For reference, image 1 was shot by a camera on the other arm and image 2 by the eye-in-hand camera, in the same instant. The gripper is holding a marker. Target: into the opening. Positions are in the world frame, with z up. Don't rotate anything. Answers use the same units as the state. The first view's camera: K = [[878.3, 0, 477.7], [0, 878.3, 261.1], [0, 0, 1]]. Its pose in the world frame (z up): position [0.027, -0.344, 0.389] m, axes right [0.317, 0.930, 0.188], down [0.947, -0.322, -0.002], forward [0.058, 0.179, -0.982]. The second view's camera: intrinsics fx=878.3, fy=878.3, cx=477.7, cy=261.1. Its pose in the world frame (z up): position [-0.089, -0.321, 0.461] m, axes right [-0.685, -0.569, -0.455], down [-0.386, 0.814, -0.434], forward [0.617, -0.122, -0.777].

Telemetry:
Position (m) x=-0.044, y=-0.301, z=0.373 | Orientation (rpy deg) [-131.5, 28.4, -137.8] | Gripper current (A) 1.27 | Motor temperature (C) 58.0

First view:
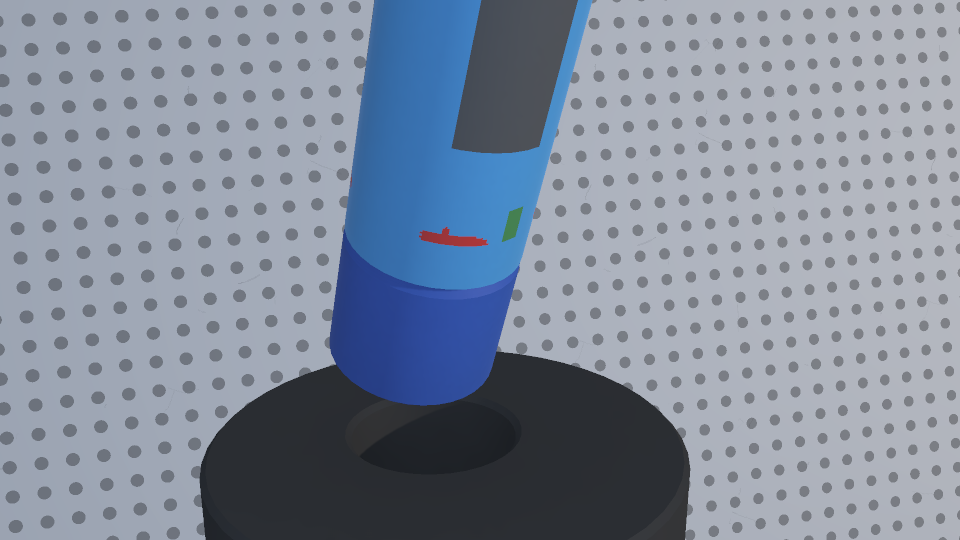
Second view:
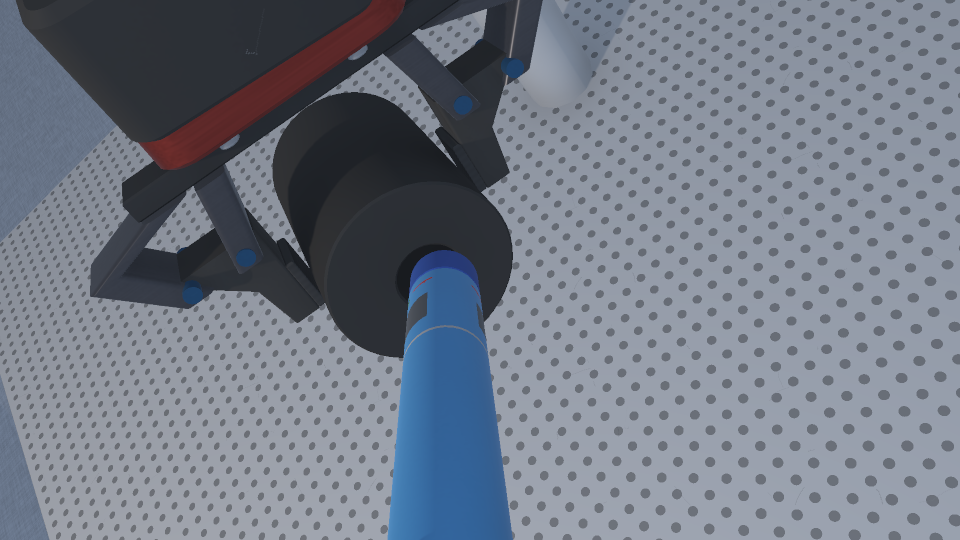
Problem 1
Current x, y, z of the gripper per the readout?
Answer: x=-0.044, y=-0.301, z=0.373
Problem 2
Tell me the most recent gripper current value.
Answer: 1.27 A
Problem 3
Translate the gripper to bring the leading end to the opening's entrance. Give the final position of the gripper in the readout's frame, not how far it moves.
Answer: x=-0.035, y=-0.301, z=0.368
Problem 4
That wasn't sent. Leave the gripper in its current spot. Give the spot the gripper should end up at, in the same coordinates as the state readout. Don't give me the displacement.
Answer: x=-0.044, y=-0.301, z=0.373
